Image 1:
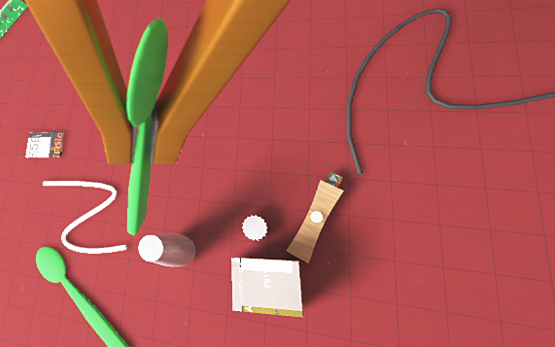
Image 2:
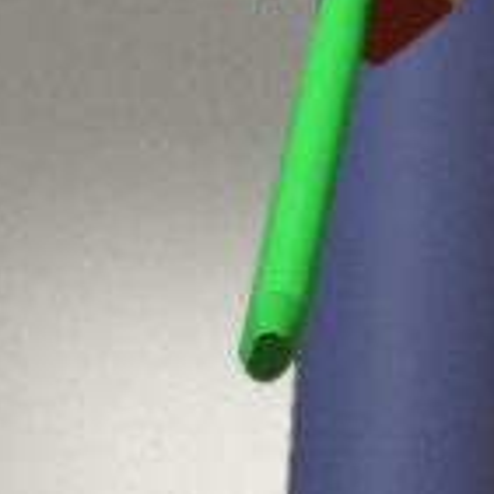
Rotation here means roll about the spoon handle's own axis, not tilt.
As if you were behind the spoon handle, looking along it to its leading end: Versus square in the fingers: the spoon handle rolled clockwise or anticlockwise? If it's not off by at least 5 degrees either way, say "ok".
Clockwise

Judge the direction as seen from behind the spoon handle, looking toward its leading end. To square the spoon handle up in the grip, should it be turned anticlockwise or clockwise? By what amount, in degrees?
27.7 degrees anticlockwise
